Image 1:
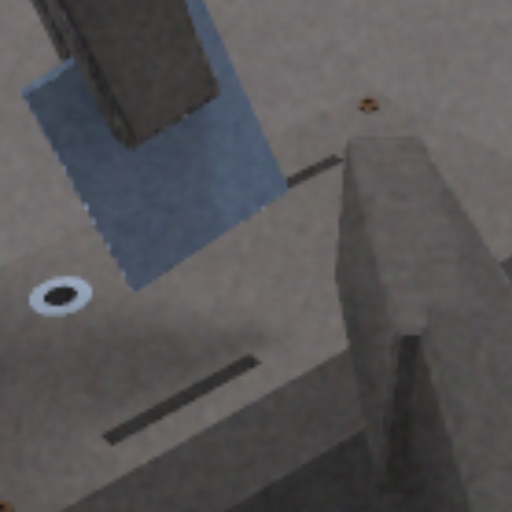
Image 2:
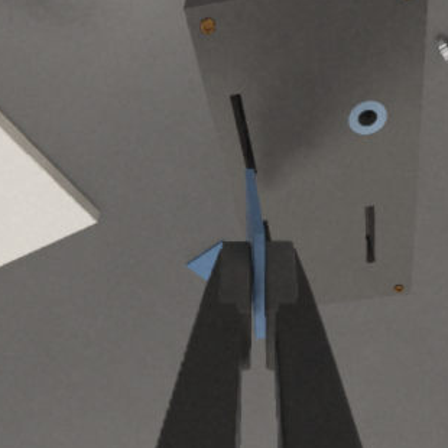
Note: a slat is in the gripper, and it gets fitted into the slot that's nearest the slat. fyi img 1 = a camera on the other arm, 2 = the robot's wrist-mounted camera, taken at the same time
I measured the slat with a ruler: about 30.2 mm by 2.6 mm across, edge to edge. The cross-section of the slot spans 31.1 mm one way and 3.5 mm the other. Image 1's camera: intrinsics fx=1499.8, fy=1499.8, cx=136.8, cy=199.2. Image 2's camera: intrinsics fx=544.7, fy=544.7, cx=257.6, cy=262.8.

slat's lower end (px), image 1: (209, 238)
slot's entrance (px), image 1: (182, 398)
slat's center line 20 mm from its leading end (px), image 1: (162, 144)
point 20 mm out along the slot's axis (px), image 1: (168, 303)
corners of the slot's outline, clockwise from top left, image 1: (100, 435), (249, 353), (262, 363), (112, 446)
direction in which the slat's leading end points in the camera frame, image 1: [0.39, 0.74, 0.55]
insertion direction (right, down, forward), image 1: [0.13, 0.84, 0.53]
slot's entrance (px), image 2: (244, 137)
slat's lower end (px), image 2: (250, 215)
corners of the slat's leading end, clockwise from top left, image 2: (244, 169), (253, 168), (255, 258), (247, 258)
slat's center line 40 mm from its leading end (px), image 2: (259, 288)
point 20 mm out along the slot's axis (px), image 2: (244, 174)
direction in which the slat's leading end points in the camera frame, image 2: [-0.07, -0.52, 0.85]
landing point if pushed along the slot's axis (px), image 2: (249, 160)
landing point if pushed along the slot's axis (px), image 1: (227, 373)
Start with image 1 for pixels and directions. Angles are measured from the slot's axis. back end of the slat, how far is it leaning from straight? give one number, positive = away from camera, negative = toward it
-3°
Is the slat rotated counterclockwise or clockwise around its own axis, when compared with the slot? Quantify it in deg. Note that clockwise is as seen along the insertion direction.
clockwise, 9 degrees
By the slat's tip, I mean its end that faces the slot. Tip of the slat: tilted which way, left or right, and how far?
16° to the right
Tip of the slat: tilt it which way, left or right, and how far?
16° to the left
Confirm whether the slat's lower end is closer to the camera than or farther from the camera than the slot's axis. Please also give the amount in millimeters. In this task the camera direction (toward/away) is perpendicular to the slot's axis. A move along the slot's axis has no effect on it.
farther, 4.9 mm
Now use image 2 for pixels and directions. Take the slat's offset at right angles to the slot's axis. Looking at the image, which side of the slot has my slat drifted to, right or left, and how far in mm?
Right, 1.8 mm
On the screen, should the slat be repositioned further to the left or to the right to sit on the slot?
It should be repositioned further to the left.
